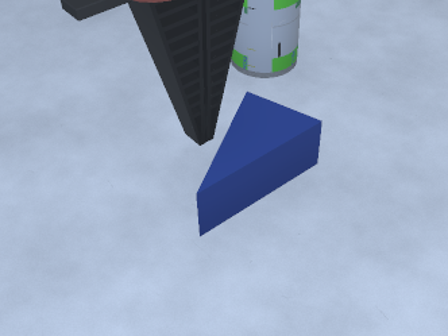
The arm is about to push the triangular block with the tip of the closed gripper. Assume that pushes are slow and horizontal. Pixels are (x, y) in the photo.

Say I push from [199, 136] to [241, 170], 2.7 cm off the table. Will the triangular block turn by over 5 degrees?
Yes
